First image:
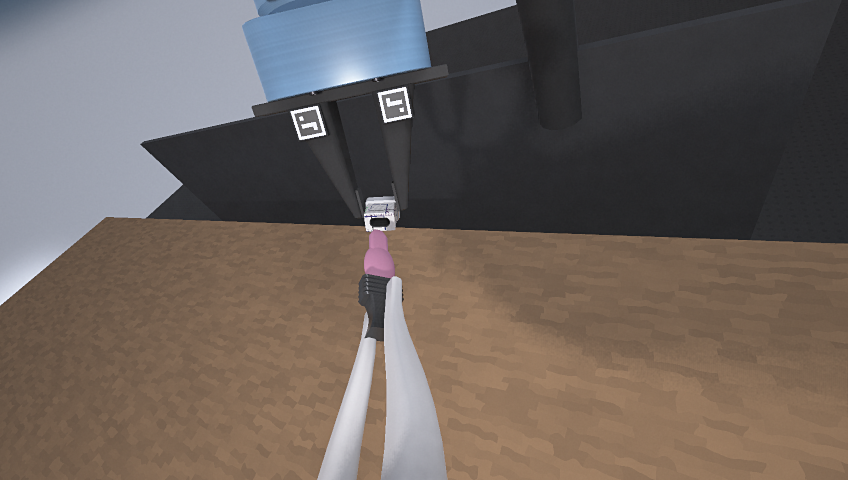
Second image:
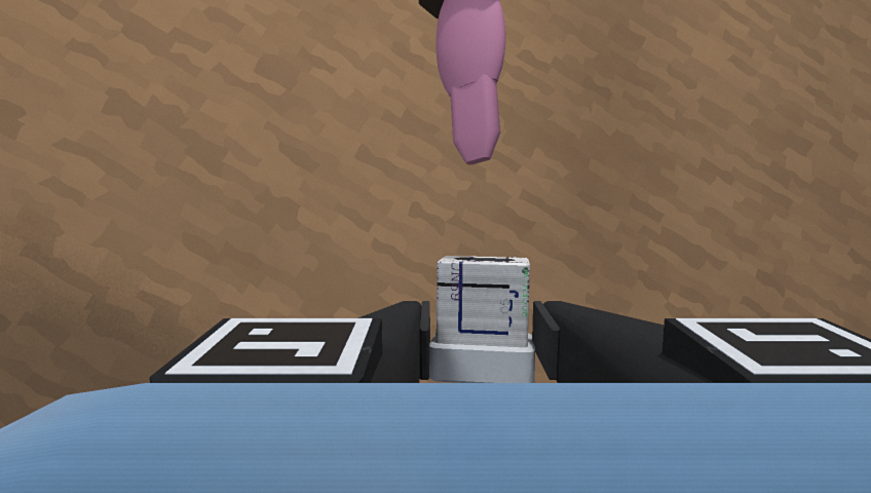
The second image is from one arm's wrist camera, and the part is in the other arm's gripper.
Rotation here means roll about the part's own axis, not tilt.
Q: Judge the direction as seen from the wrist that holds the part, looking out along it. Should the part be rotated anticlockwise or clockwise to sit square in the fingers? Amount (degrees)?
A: 12 deg clockwise
